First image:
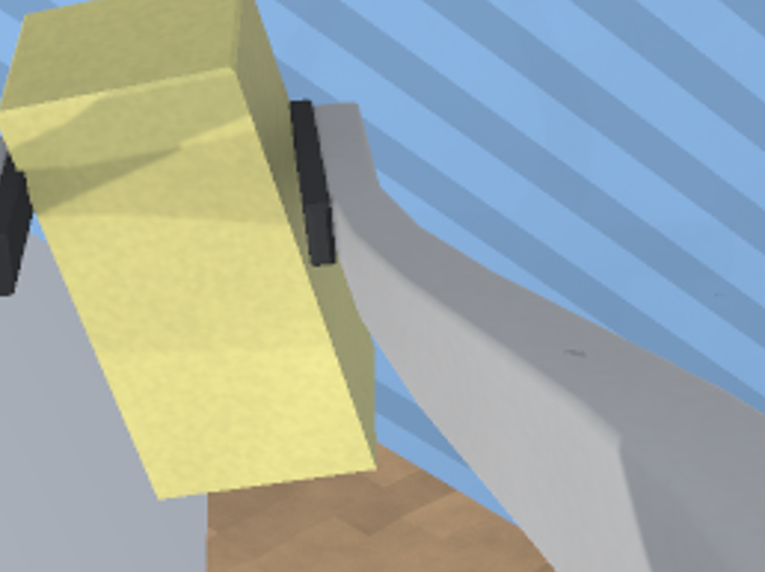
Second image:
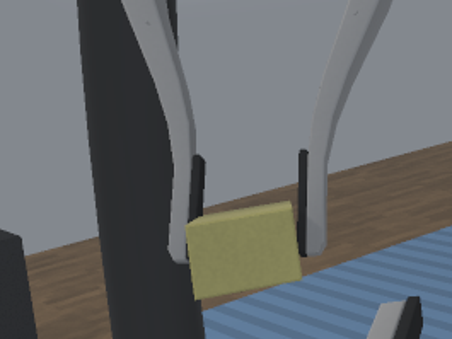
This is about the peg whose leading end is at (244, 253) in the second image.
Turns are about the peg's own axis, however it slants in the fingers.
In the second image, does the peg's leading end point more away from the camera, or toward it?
toward
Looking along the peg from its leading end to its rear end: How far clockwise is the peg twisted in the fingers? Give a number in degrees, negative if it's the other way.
-6.4
